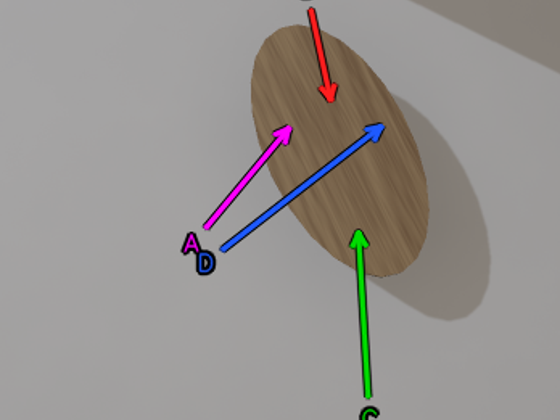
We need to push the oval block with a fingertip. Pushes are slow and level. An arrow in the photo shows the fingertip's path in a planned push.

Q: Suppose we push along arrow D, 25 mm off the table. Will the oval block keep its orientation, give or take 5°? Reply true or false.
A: false
